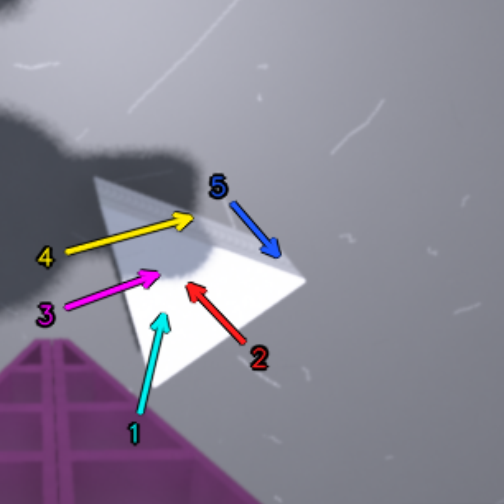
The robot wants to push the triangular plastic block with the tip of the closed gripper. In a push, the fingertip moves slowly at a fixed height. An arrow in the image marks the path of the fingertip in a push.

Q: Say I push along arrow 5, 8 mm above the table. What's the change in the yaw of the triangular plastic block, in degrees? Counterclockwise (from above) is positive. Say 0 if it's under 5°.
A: -16
